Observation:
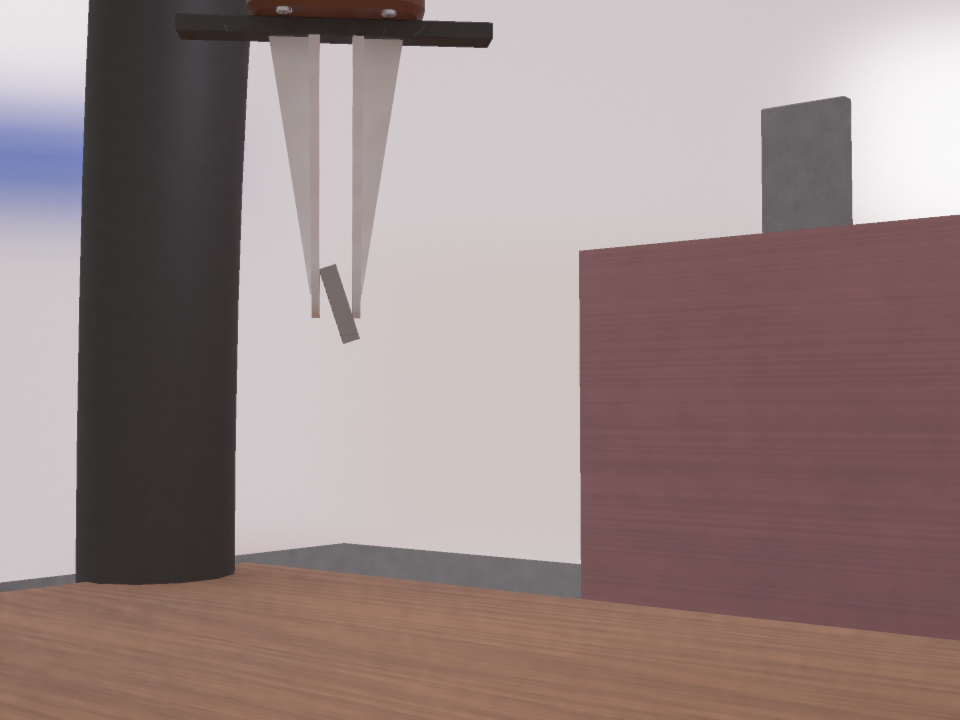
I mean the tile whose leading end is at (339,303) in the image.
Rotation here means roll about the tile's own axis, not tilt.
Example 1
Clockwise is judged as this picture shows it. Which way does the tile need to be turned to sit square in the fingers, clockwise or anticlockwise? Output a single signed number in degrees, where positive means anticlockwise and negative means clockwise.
-18
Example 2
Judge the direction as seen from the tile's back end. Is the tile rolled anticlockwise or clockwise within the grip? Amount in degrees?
18 deg clockwise
